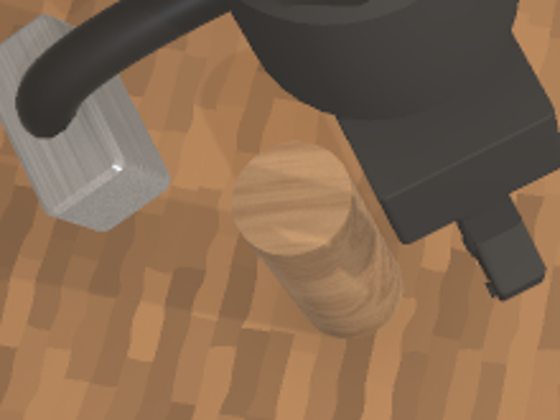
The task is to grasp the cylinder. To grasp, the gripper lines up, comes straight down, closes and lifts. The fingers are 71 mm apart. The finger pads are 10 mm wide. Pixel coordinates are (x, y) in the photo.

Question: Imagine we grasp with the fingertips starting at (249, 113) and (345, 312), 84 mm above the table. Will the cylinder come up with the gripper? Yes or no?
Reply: Yes
